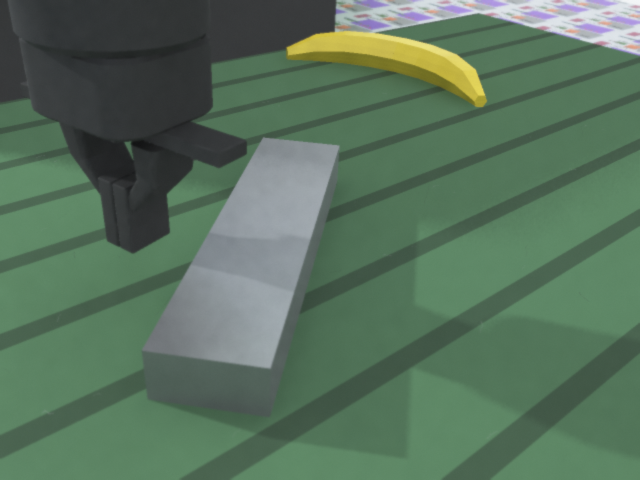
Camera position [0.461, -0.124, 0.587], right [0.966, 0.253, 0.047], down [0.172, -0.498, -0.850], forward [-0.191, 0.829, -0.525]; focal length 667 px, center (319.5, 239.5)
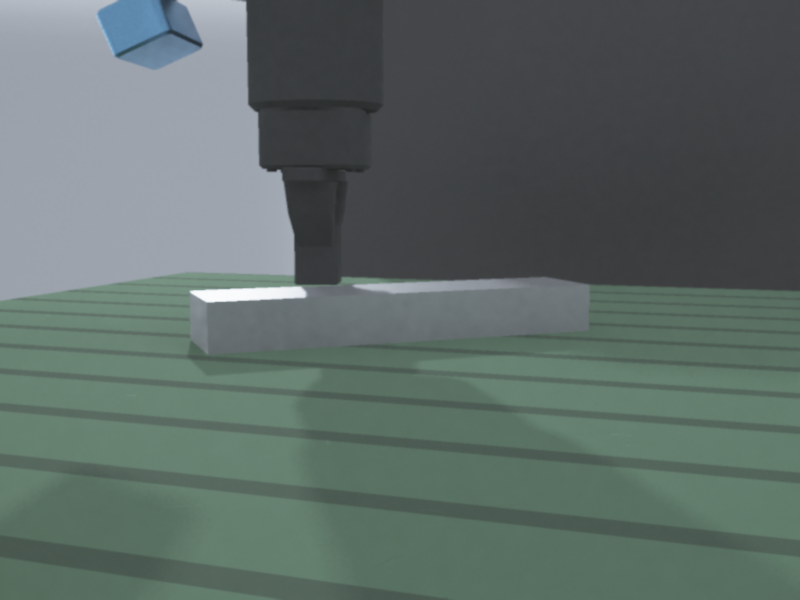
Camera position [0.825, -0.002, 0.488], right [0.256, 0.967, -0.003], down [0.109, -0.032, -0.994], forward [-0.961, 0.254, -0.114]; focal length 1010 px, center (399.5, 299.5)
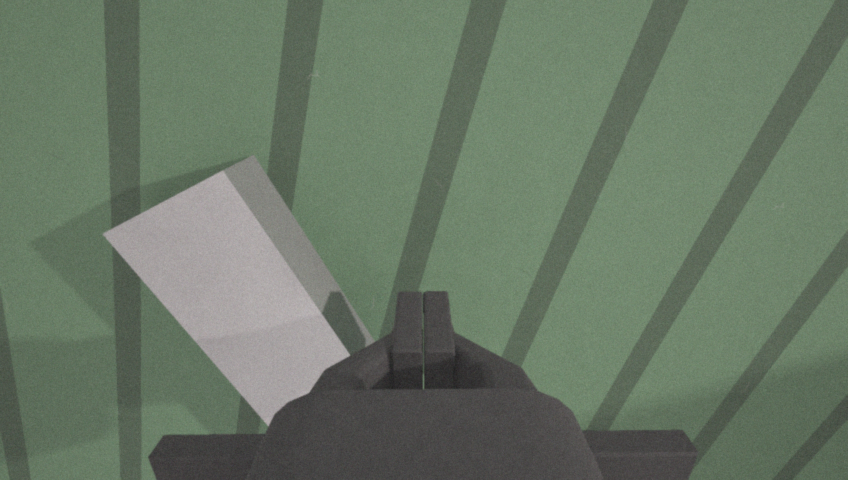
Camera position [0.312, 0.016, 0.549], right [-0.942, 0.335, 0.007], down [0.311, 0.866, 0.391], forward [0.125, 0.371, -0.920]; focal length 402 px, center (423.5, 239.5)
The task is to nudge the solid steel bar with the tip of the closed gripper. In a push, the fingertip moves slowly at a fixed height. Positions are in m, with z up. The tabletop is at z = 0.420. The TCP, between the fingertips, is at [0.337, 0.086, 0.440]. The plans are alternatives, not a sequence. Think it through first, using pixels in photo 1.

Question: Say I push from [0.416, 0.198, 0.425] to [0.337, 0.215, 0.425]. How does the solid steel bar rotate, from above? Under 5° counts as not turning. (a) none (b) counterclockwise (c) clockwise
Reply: Center of mass: [265, 243]
Path: [374, 183] to [247, 150]
Looking along the push, its line passes 0.090 m right of the center of mass.
Pushing on the right turns it counterclockwise.
Answer: b

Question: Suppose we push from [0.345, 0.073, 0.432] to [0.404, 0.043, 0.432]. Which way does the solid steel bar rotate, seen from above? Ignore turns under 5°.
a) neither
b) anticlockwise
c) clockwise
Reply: Center of mass: [265, 243]
Path: [144, 275] to [260, 352]
Looking along the push, its line passes 0.053 m right of the center of mass.
Pushing on the right turns it counterclockwise.
Answer: b
